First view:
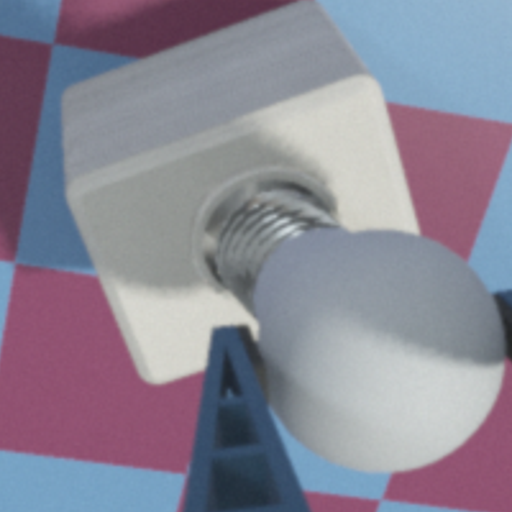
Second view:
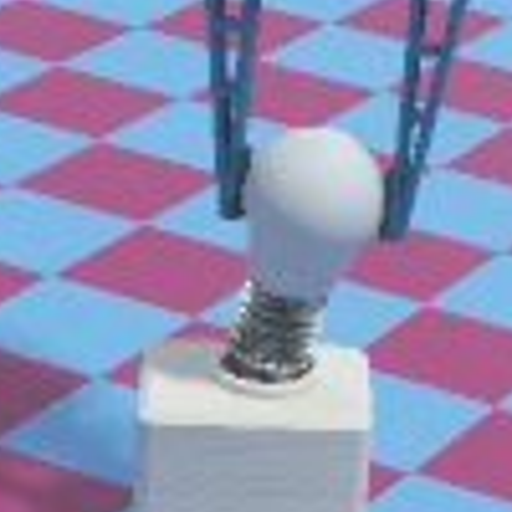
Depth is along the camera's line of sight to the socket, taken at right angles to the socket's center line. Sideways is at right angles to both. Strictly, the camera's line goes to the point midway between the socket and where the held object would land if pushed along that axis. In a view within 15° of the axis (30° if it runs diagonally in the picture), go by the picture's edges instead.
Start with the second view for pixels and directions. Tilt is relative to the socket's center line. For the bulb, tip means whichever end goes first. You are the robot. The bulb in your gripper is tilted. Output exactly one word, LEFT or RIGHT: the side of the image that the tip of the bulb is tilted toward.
LEFT

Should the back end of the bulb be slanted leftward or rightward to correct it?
It should be slanted leftward.

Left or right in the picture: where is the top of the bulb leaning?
Right
